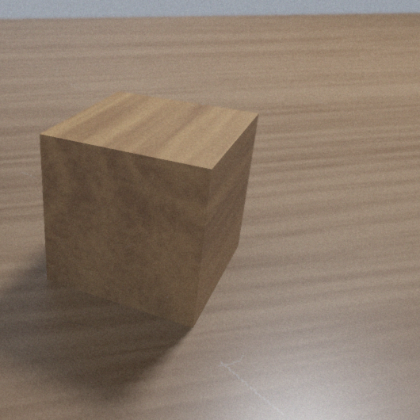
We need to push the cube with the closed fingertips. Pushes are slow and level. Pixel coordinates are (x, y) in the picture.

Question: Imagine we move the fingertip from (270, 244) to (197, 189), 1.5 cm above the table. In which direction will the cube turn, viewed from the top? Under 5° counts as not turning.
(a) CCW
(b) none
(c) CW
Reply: a
